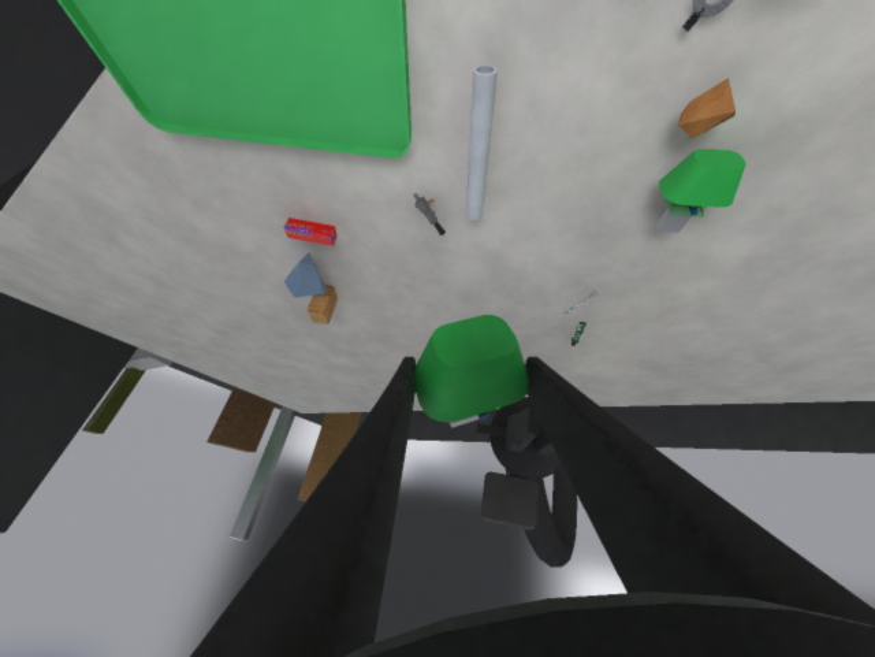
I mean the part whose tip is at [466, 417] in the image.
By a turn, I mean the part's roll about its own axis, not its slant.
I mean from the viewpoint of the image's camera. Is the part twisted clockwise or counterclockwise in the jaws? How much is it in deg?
19 degrees counterclockwise
